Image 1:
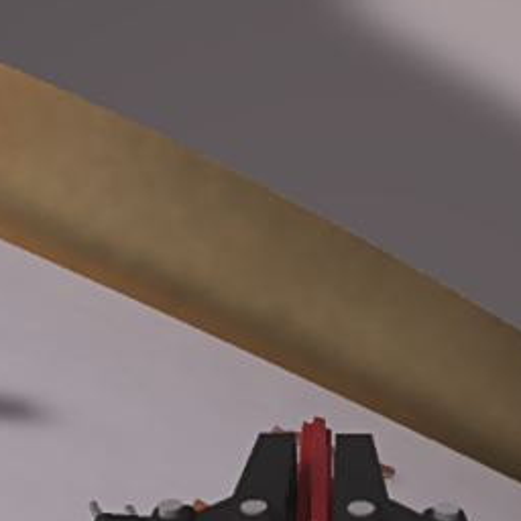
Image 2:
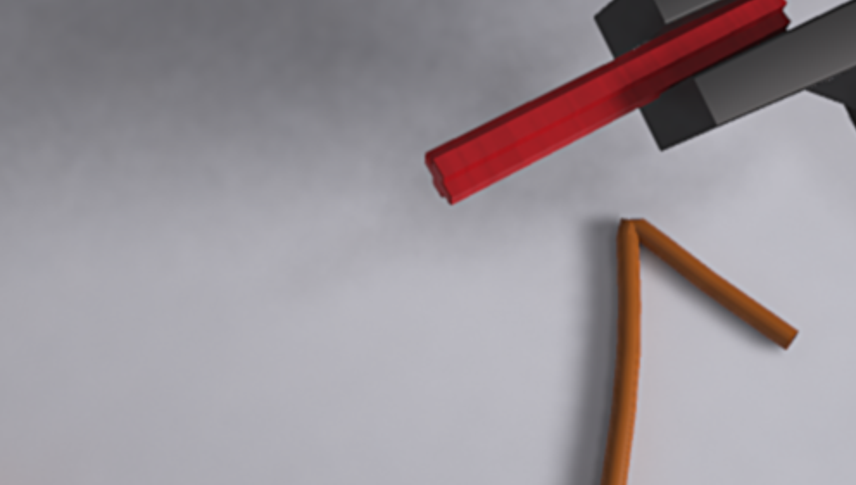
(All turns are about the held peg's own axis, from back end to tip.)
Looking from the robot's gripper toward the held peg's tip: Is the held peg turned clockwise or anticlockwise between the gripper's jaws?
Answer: clockwise
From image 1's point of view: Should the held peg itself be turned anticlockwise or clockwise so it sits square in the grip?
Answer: anticlockwise
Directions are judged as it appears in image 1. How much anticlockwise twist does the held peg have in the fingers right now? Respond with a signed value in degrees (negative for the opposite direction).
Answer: -16.7
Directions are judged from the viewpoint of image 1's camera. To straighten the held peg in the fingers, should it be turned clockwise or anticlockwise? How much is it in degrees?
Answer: 16.7 degrees anticlockwise
